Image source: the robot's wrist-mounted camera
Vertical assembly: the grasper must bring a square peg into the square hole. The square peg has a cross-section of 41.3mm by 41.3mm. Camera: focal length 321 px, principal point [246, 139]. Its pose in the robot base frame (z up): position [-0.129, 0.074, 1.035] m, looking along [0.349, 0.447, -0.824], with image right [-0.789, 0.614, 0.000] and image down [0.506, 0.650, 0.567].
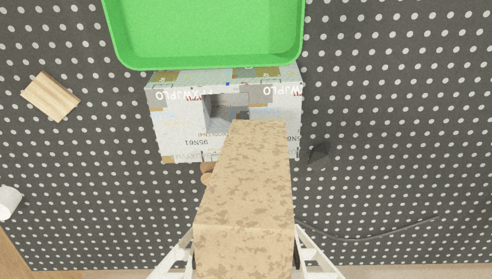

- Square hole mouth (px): [226, 114]
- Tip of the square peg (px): [258, 144]
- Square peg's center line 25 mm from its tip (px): [256, 157]
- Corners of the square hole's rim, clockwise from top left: [200, 95], [248, 93], [250, 132], [206, 134]
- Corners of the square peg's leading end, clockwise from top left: [232, 119], [285, 121], [282, 168], [233, 166]
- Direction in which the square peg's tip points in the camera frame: [0.09, -0.38, 0.92]
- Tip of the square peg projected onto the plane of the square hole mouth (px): [256, 115]
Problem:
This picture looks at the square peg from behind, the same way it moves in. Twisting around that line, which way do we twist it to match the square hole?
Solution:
Counterclockwise.
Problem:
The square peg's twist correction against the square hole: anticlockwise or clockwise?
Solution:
The twist correction is anticlockwise.
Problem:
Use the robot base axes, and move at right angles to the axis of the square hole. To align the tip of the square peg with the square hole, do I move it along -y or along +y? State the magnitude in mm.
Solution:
18.2 mm -y
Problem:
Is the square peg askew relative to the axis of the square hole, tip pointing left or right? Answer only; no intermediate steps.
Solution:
Right
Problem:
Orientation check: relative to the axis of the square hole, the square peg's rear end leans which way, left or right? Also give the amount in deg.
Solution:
5° left
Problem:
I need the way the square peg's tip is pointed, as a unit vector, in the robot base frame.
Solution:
[0.06, 0.22, -0.97]
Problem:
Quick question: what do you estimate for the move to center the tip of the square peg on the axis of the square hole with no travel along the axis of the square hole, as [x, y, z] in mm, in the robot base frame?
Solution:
[21.4, -18.2, 0.0]
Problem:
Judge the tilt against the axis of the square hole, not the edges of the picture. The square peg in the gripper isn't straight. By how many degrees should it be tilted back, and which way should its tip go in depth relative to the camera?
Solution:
12°, tip toward the camera
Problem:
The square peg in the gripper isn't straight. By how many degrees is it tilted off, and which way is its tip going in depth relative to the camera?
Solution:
12°, tip away from the camera
